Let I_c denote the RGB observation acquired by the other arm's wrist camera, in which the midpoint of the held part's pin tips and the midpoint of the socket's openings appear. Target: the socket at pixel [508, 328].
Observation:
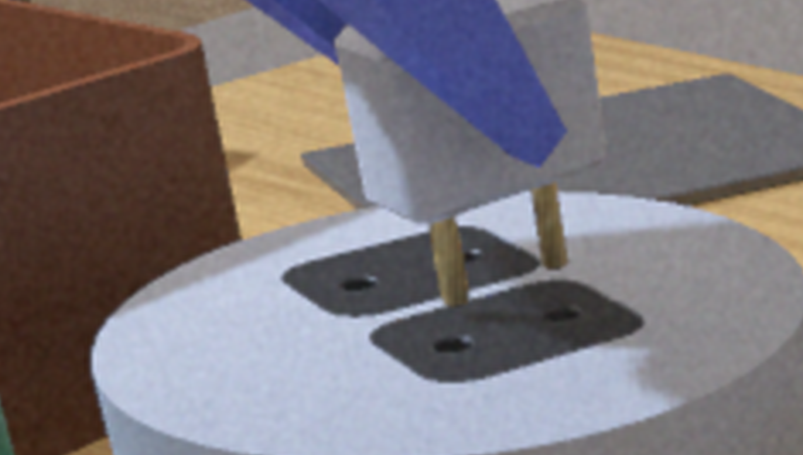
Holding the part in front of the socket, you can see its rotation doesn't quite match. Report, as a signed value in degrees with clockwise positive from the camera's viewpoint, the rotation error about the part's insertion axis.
-6.4 degrees

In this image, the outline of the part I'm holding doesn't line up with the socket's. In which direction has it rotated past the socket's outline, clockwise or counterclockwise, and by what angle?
Counterclockwise, 6.4°.

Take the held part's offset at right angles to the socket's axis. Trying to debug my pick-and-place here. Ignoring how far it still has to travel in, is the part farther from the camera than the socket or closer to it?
Farther

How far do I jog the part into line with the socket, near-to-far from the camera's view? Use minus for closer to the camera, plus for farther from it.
-12 mm
